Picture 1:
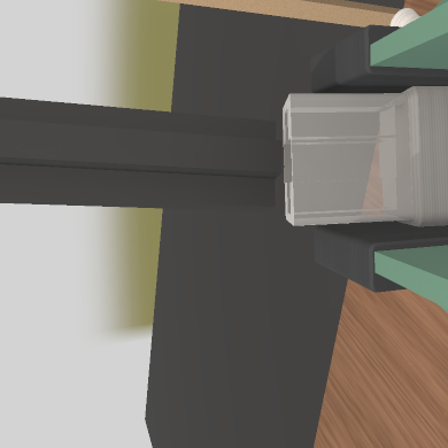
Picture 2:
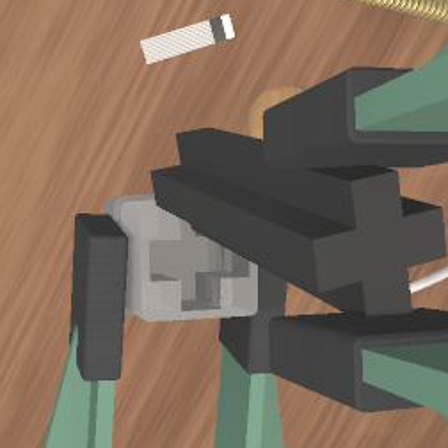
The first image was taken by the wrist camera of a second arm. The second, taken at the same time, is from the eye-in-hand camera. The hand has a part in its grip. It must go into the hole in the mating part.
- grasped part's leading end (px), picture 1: (272, 166)
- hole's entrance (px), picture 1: (287, 161)
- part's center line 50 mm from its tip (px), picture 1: (44, 153)
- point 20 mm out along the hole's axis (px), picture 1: (192, 164)
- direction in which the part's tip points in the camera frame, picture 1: [0.93, 0.06, 0.35]
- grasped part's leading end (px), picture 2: (200, 178)
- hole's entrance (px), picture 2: (200, 259)
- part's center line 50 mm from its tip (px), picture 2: (297, 215)
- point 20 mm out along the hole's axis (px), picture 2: (225, 264)
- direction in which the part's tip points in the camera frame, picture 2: [-0.45, -0.18, 0.87]
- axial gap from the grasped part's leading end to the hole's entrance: 2.6 mm
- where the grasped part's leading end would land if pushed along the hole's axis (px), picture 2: (197, 178)
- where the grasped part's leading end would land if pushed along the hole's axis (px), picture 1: (282, 166)
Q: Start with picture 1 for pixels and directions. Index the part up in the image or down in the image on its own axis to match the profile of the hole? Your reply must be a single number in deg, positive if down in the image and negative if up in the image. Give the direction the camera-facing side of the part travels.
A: 11
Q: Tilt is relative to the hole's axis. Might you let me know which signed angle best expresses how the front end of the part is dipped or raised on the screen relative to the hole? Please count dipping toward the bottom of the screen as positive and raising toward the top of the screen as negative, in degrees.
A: +5°
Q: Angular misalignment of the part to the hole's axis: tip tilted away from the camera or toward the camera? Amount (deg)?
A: away, 9 degrees
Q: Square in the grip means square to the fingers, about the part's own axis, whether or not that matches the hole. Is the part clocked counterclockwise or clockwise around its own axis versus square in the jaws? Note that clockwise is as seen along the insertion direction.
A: counterclockwise
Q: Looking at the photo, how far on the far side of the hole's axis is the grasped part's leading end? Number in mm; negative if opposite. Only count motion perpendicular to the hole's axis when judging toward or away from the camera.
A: 17.8
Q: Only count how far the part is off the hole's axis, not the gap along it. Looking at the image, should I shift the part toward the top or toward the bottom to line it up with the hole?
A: Shift it toward the top of the image.
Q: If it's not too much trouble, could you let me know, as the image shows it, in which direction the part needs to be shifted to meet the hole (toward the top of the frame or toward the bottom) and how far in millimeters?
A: Toward the top of the frame, 1.0 mm
